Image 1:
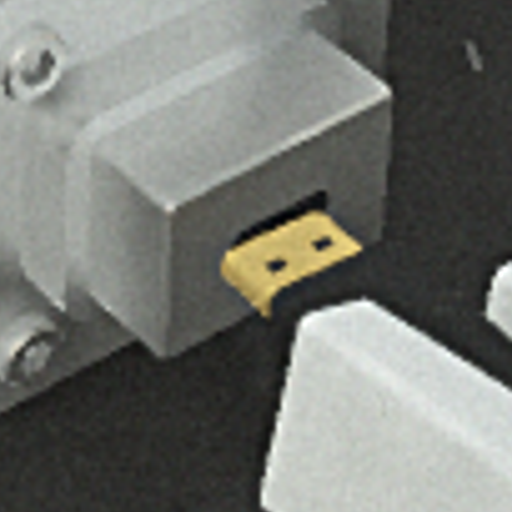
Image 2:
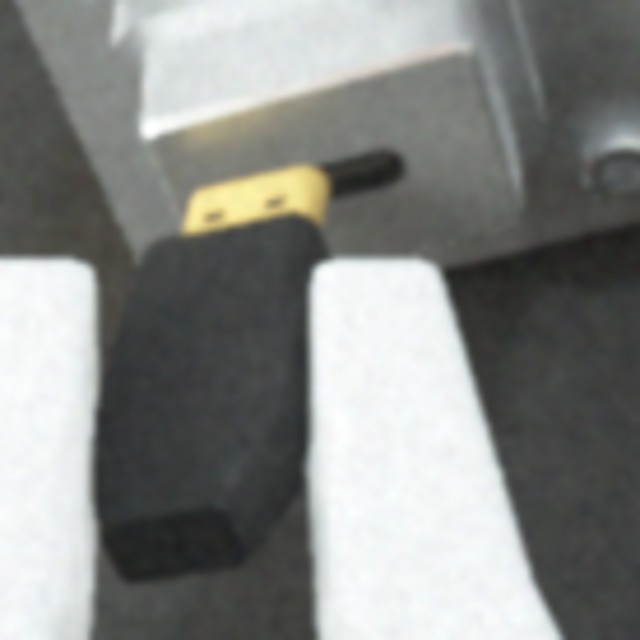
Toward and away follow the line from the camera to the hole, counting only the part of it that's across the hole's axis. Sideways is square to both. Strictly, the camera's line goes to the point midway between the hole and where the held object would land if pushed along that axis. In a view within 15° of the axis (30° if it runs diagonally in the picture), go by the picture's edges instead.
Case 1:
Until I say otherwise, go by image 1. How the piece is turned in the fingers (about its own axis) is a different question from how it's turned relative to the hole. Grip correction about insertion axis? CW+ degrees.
+21°
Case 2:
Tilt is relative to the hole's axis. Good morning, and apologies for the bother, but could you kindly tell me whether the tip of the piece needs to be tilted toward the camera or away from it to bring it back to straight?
Toward
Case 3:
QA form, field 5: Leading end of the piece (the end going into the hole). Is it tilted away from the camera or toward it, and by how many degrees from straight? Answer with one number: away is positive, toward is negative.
9°
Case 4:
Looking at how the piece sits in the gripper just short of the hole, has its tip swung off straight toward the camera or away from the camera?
Its tip has swung 9° away from the camera.
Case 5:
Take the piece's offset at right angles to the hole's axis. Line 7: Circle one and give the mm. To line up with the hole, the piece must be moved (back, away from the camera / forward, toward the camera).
Back, away from the camera, 5 mm
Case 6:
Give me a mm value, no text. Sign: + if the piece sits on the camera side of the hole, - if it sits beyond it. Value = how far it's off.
5
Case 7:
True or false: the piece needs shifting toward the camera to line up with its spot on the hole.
False
